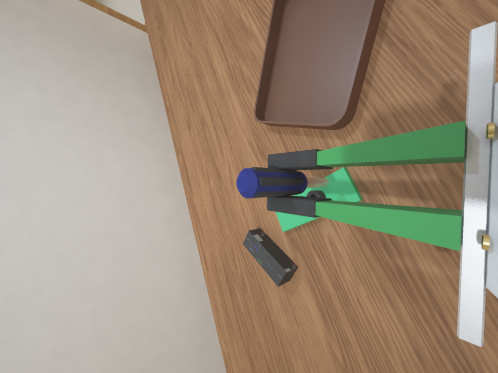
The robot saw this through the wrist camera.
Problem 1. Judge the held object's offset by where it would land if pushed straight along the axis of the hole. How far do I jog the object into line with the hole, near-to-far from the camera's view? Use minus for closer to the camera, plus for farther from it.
+17.0 mm

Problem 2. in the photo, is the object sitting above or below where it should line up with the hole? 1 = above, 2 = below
1

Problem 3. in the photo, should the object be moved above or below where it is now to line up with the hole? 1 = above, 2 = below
2
